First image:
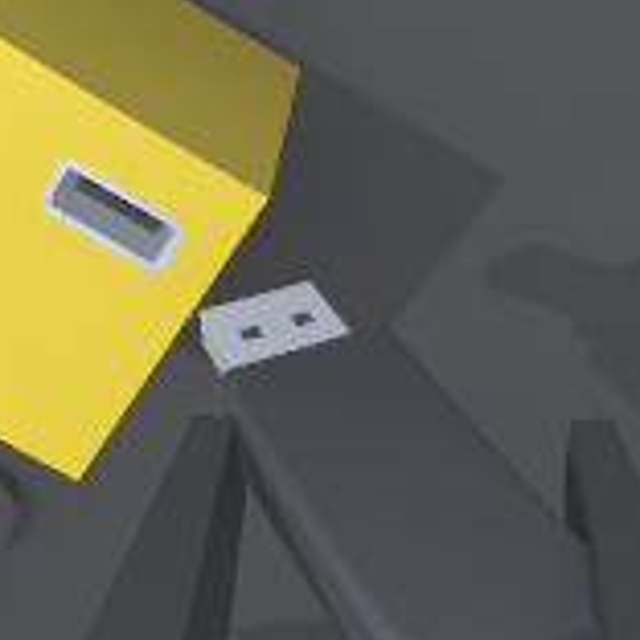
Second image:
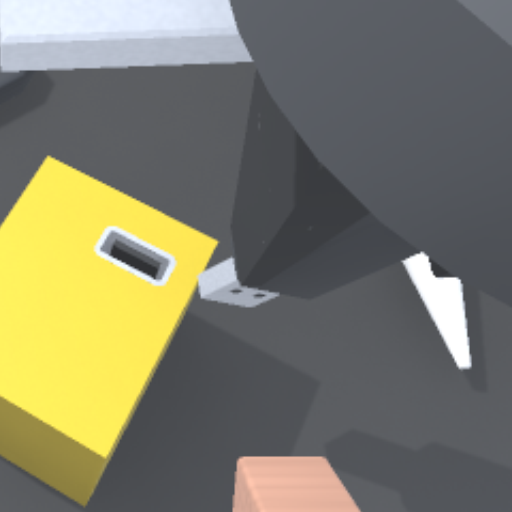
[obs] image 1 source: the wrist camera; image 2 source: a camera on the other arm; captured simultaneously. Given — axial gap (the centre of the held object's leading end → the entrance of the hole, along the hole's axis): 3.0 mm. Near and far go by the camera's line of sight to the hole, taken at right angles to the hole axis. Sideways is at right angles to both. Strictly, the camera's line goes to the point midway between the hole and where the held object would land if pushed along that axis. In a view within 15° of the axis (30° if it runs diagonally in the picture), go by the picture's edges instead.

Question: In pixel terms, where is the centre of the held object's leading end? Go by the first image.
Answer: [256, 312]
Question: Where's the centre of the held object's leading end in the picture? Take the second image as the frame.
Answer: [223, 291]
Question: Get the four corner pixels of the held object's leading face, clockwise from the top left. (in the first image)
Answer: [198, 309], [310, 279], [311, 314], [202, 344]
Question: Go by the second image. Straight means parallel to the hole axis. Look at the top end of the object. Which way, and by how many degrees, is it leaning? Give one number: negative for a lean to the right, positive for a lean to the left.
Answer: -26.4°
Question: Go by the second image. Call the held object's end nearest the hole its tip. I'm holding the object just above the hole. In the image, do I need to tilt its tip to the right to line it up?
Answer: Yes
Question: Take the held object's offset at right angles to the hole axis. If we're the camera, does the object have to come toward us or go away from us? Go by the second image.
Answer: away from us
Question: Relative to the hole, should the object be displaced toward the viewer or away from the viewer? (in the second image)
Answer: Away from the viewer
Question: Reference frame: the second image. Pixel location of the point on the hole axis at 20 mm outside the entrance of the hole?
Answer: [151, 203]
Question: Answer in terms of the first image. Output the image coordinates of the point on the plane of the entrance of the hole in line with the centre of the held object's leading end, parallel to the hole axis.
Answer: [259, 296]
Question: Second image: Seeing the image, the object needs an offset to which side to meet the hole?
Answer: The left
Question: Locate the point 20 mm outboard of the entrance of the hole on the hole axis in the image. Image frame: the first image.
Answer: [58, 326]
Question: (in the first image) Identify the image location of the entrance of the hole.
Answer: [111, 216]
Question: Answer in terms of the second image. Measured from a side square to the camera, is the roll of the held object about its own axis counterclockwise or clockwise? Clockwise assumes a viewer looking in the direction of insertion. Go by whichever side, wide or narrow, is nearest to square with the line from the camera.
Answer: Clockwise
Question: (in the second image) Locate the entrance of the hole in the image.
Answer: [135, 255]
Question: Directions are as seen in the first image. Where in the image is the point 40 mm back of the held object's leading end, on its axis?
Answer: [460, 591]
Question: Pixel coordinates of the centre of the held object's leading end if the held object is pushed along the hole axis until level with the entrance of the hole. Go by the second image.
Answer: [220, 298]
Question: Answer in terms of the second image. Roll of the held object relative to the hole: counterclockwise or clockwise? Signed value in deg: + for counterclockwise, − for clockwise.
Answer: +33.3
